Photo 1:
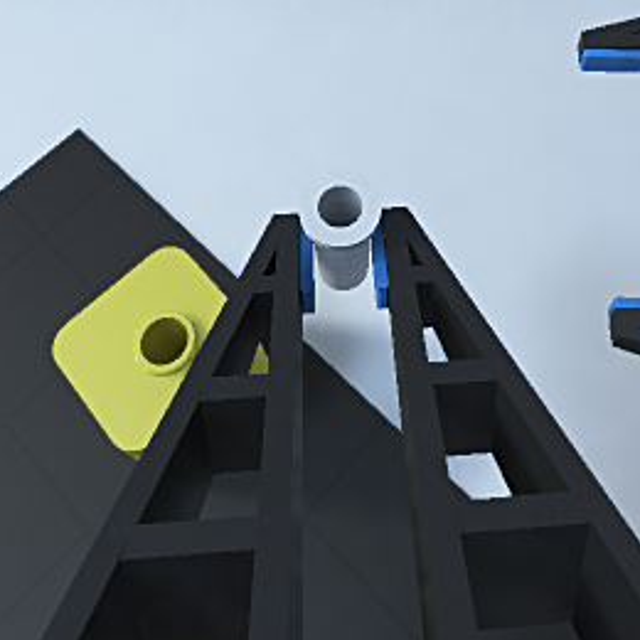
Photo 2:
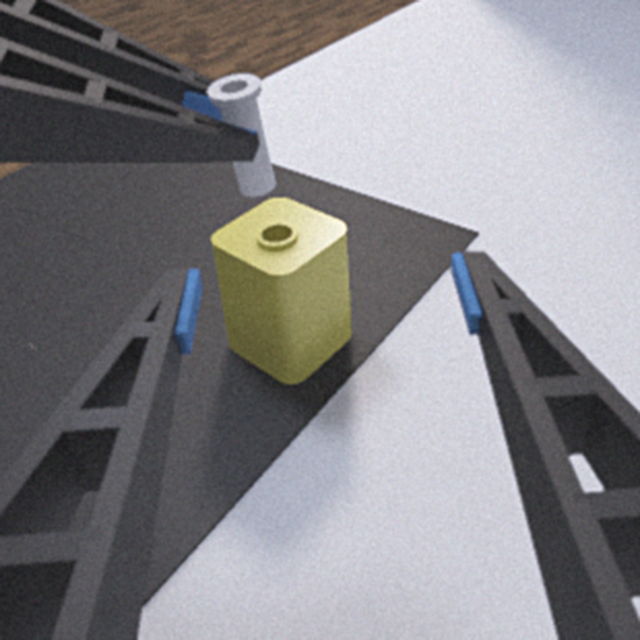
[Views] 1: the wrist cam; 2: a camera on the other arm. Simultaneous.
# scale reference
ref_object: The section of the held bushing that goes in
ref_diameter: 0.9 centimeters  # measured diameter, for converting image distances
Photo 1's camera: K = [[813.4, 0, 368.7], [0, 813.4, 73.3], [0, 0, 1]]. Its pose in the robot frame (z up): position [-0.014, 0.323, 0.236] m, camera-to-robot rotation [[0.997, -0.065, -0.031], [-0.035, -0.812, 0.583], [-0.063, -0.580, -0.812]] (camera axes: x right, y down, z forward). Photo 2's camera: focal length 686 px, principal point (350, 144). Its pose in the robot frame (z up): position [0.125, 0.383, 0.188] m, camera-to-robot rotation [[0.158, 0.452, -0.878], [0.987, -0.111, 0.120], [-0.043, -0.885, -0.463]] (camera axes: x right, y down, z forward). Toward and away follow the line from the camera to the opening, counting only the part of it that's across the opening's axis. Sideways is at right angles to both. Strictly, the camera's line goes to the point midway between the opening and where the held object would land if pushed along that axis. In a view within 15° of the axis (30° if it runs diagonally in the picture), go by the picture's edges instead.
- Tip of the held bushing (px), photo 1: (343, 265)
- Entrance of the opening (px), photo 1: (164, 341)
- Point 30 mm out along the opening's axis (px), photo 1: (123, 292)
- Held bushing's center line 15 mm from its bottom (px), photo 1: (341, 236)
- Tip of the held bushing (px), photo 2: (257, 185)
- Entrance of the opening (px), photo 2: (276, 233)
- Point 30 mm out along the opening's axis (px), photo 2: (268, 155)
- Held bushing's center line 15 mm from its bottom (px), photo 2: (245, 135)
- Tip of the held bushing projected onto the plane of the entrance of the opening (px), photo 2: (274, 324)
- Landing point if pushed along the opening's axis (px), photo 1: (361, 345)
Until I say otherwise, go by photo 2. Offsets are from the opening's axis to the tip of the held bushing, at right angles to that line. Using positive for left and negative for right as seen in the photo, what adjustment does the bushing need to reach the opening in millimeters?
-4 mm
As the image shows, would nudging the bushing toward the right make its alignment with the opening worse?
No
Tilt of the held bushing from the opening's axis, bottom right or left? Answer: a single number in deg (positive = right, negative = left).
5.2
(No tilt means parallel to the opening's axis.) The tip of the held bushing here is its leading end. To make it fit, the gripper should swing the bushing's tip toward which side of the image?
Left
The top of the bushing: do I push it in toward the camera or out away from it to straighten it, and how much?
Out away from the camera, 4.0 degrees
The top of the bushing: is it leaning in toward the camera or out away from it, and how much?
In toward the camera, 4.0 degrees
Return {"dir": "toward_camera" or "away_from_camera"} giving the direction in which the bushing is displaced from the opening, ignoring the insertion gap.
{"dir": "toward_camera"}
